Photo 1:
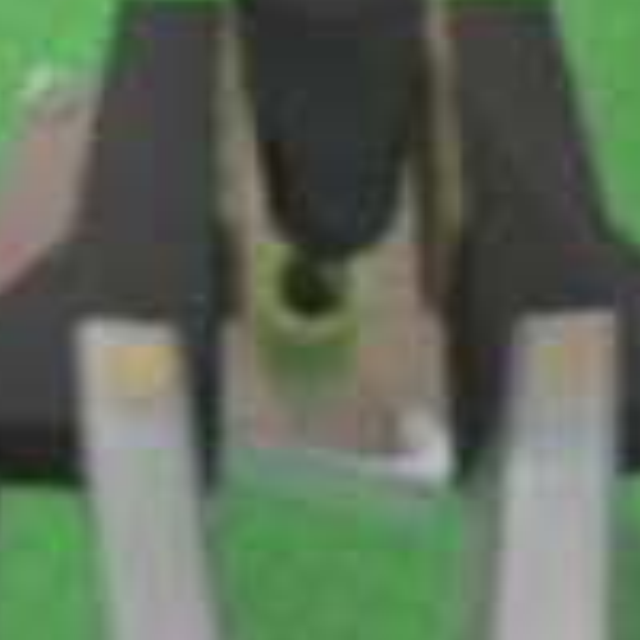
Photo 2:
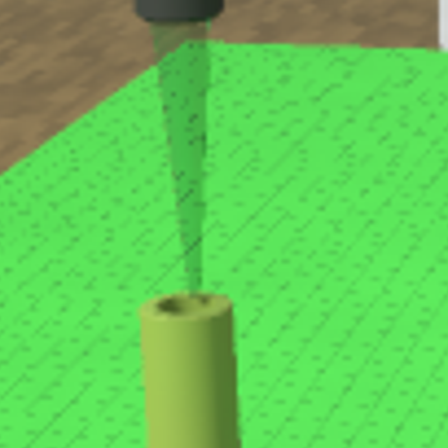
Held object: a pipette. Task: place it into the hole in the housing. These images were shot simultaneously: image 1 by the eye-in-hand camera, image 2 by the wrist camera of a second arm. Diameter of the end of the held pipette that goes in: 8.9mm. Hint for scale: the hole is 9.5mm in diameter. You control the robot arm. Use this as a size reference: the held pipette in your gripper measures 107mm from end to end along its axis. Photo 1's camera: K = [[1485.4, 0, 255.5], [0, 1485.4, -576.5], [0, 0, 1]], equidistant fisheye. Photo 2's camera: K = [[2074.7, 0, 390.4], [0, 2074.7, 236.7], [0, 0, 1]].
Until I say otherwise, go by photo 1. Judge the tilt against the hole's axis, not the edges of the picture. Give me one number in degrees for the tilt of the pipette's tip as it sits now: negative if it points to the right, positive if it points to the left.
-3°
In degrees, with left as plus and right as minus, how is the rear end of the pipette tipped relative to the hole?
+3°
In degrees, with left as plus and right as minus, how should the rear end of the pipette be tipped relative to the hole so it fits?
-3°
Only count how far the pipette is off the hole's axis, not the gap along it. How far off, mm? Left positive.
-2.5 mm
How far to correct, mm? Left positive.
2.5 mm
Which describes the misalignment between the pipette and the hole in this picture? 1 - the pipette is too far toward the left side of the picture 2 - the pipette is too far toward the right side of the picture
2
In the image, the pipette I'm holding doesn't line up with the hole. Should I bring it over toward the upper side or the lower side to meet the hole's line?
upper
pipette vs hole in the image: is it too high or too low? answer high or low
low
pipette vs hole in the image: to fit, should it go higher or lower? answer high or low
high
